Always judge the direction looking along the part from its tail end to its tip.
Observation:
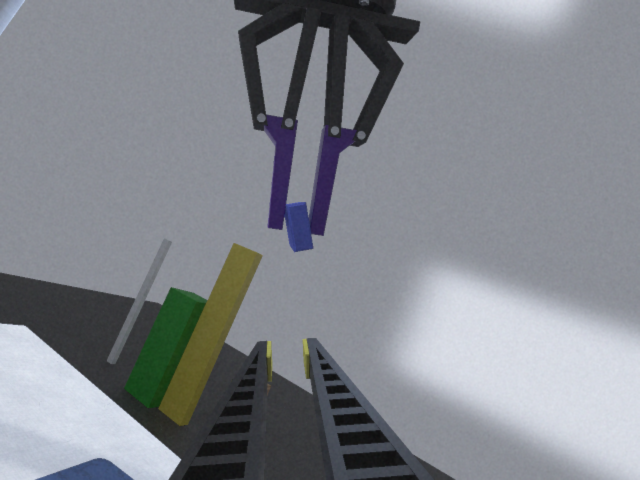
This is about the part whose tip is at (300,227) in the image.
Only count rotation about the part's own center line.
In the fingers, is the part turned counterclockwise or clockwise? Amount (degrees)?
Clockwise, 18°

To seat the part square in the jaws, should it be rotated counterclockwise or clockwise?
Counterclockwise
